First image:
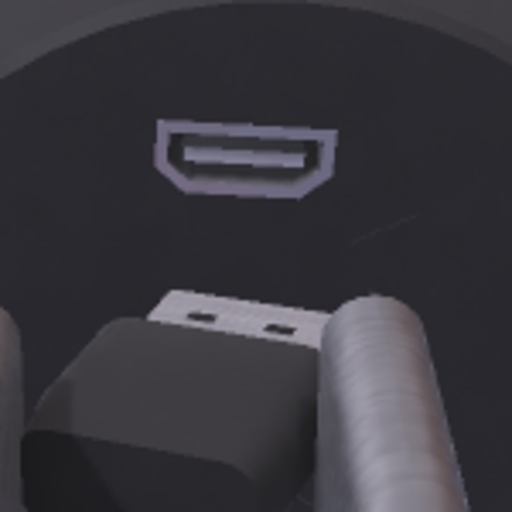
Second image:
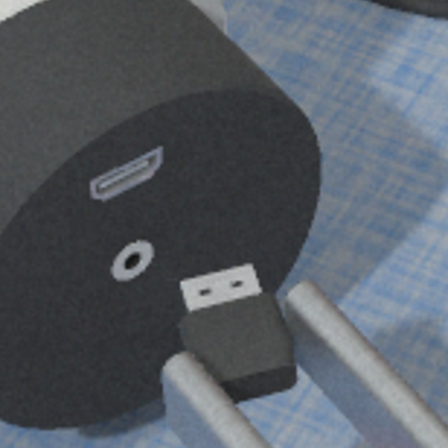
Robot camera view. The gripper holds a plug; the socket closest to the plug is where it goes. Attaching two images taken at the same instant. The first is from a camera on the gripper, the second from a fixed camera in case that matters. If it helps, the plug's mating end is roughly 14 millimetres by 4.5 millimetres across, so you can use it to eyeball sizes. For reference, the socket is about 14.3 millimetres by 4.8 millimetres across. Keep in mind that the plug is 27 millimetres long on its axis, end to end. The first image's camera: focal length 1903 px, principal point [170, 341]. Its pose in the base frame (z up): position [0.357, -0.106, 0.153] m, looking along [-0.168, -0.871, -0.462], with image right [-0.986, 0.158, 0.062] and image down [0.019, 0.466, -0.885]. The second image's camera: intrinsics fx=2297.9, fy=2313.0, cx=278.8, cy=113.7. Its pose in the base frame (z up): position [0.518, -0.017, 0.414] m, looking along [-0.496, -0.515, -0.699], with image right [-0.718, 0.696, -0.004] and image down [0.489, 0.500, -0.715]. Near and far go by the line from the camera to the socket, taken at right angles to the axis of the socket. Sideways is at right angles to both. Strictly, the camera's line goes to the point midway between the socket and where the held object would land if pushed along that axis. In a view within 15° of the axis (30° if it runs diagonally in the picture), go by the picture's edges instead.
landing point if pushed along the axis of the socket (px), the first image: [243, 169]
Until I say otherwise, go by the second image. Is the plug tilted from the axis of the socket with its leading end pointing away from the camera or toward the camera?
away
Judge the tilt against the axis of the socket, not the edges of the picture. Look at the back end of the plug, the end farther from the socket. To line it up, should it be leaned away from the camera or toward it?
Away
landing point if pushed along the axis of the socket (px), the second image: [126, 180]
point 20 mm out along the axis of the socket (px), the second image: [182, 237]
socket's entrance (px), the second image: [126, 176]
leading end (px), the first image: [257, 327]
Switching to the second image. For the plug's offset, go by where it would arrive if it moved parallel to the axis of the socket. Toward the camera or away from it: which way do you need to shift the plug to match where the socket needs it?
Toward
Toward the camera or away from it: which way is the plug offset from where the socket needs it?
Away
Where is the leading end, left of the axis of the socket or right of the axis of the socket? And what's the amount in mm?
left, 0.5 mm
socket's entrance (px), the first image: [244, 160]
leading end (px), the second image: [216, 279]
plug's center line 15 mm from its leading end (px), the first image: [193, 413]
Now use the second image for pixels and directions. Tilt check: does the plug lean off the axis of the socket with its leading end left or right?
right
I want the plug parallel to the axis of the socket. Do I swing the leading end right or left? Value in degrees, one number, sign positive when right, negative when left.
-18
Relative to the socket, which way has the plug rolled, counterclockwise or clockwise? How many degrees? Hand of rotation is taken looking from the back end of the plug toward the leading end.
counterclockwise, 4°
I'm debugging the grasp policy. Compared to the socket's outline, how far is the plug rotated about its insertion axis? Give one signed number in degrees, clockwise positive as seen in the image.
-4°
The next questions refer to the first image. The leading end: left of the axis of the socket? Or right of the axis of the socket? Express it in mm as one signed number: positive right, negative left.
-0.2
